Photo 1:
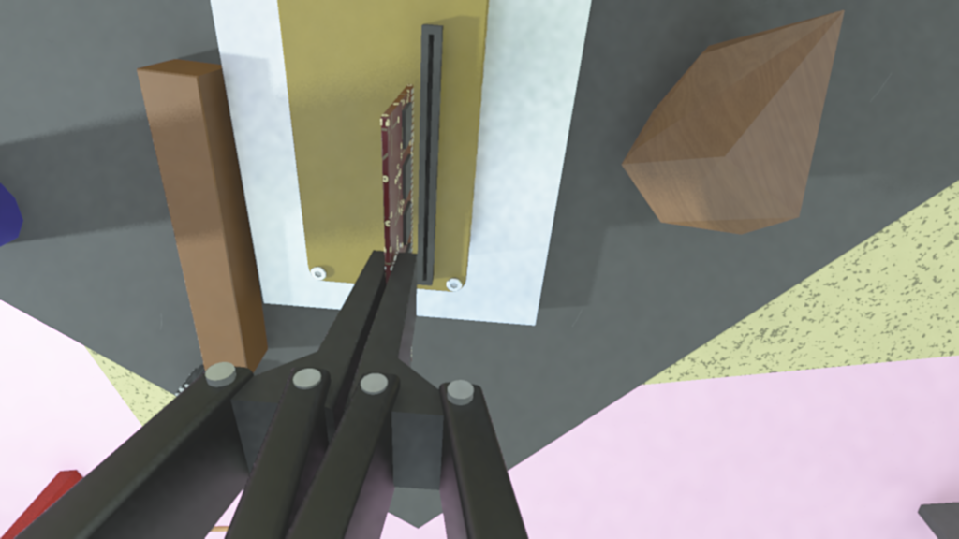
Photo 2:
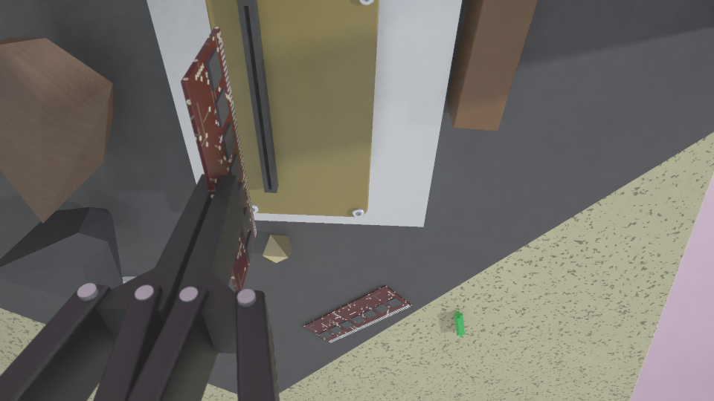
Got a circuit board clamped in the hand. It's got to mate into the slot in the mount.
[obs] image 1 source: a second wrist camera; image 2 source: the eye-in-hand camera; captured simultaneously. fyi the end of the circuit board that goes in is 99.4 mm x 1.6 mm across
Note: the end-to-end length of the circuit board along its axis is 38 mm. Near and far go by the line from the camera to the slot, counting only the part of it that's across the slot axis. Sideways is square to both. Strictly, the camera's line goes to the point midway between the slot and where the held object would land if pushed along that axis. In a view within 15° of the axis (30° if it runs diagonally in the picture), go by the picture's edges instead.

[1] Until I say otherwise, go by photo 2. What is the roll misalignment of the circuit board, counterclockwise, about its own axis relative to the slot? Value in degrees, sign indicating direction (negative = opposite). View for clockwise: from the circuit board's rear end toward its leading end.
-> 0
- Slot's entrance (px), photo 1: [427, 173]
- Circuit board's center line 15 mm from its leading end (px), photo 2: [231, 171]
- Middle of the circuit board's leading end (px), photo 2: [239, 147]
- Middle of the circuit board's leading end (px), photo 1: [410, 242]
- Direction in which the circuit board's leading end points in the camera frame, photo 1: [0.03, -0.51, 0.86]
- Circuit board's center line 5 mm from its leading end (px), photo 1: [408, 249]
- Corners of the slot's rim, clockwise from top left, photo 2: [244, 11], [248, 11], [271, 186], [268, 186]
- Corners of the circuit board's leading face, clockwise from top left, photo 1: [407, 93], [413, 94], [412, 352], [408, 351]
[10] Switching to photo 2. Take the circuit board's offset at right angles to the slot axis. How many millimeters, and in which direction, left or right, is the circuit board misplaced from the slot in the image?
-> 3.0 mm, left
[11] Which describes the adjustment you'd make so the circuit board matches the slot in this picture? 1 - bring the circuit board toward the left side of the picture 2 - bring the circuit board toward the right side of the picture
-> 2
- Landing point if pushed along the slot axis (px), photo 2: [258, 95]
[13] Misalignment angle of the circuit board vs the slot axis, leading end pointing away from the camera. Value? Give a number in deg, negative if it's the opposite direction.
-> 0
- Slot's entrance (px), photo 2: [259, 111]
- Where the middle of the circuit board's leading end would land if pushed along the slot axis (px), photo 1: [425, 194]
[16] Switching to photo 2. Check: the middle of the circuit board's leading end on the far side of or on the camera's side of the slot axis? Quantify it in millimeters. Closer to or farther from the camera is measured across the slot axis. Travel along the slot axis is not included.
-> Camera's side, 8.3 mm
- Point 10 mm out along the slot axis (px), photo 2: [255, 122]
